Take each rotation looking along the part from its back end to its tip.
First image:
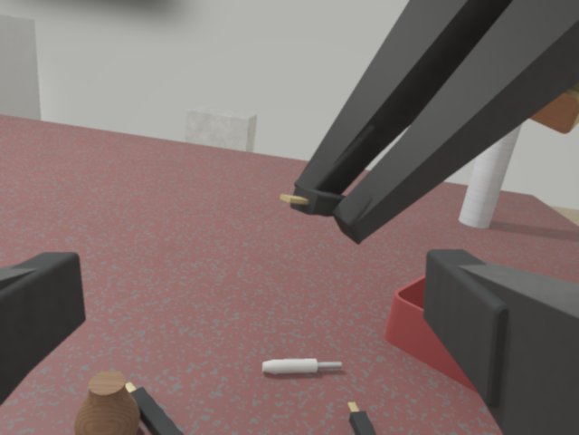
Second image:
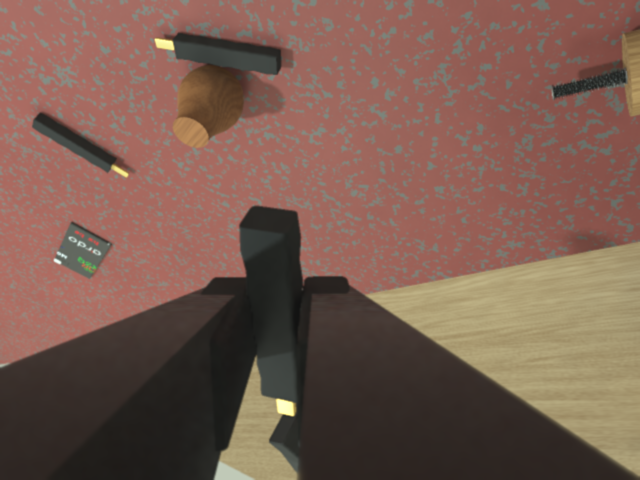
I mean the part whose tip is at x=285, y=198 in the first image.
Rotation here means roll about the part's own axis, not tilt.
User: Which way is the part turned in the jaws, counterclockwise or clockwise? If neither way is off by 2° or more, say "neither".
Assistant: clockwise
